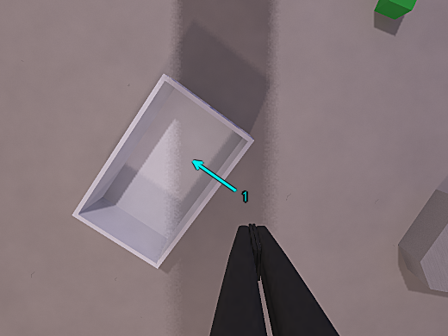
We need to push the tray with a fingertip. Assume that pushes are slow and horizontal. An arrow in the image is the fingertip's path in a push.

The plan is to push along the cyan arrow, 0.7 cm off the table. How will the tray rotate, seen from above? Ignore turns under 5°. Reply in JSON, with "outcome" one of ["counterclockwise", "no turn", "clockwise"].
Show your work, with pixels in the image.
The push goes from (235, 190) to (194, 161).
In the image, it goes mostly left.
The center of mass is at (168, 170). Projected to the push's height, it's at (171, 167).
The push's line passes above the center of mass.
Pushing left, above the center of mass, turns it counterclockwise.
Answer: {"outcome": "counterclockwise"}
